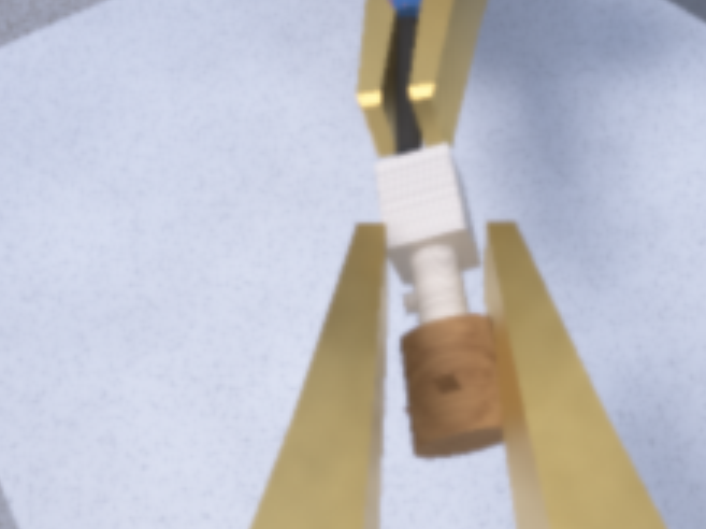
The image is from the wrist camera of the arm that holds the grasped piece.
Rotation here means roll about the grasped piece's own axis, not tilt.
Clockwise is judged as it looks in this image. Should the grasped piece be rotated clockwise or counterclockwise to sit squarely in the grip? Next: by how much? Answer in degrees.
clockwise, 15°
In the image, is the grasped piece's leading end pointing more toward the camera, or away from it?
away
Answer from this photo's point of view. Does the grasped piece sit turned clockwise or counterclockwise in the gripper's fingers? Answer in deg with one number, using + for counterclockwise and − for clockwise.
15
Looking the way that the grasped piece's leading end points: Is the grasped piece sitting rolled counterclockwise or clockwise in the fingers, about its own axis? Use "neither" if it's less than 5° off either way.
counterclockwise
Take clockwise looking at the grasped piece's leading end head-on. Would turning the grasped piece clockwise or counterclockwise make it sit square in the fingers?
counterclockwise
